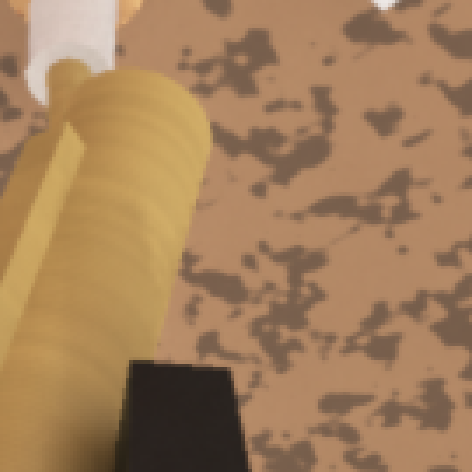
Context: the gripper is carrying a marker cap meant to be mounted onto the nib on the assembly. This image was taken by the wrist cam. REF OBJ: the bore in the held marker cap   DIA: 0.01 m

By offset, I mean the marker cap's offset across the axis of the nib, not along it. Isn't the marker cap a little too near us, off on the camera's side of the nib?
Yes

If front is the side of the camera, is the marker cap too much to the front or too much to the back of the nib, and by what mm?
Too much to the front, 3.6 mm.

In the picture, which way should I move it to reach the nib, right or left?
left

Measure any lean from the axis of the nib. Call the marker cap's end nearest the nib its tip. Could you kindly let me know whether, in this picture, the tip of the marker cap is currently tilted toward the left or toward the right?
The tip is tilted toward the right.
